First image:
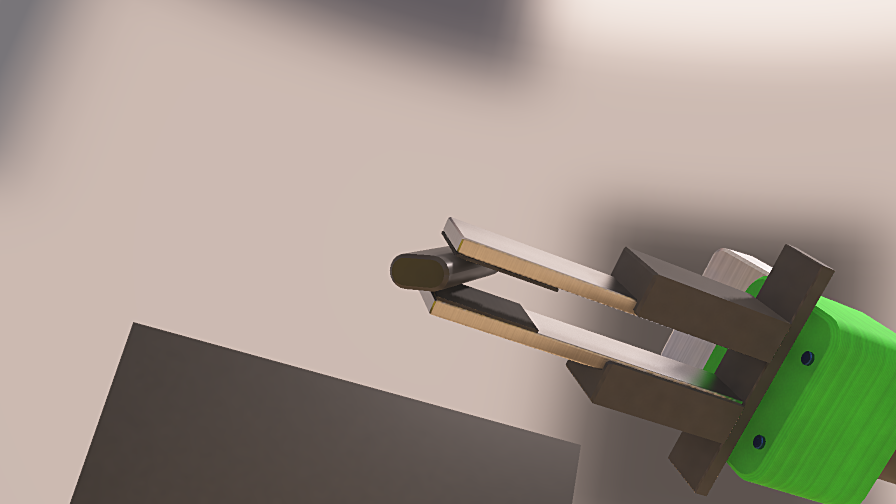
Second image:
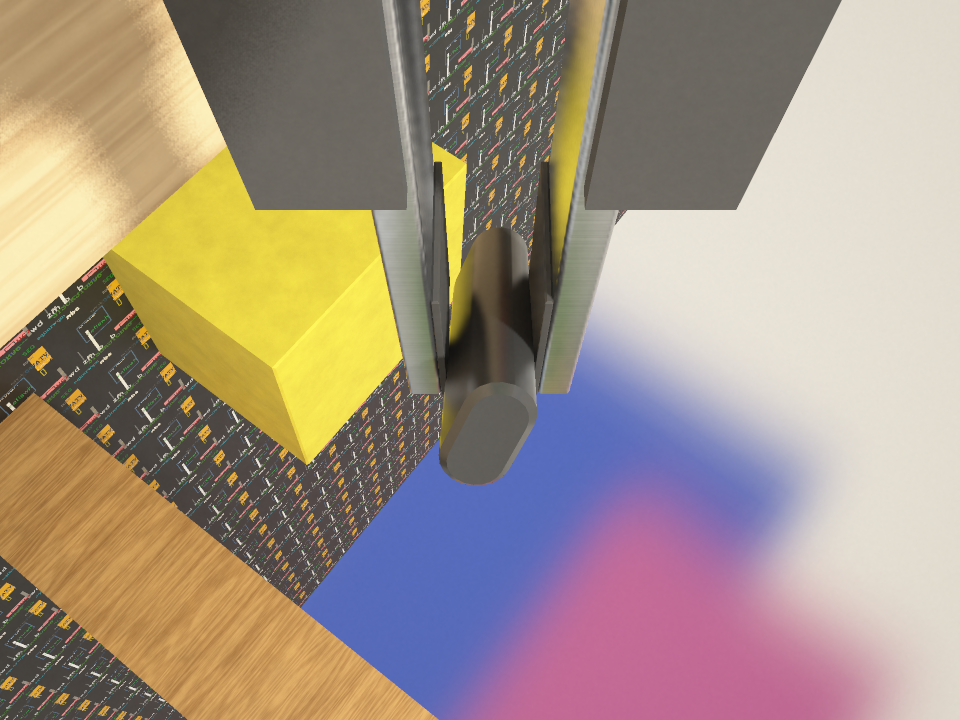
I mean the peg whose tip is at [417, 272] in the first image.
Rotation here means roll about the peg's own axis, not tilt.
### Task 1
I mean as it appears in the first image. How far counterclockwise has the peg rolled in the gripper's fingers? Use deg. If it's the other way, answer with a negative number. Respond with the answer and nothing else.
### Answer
23
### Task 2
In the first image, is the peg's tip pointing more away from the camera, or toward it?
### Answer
toward
